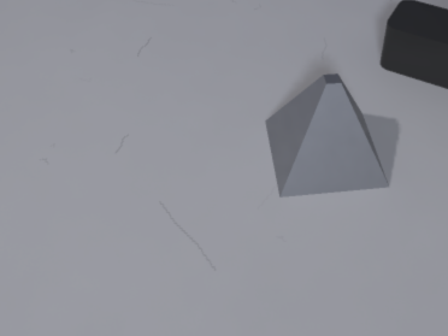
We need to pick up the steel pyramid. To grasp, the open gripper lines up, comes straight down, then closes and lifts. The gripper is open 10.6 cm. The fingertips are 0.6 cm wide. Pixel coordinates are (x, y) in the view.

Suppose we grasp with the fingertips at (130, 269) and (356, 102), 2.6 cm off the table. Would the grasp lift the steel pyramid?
No
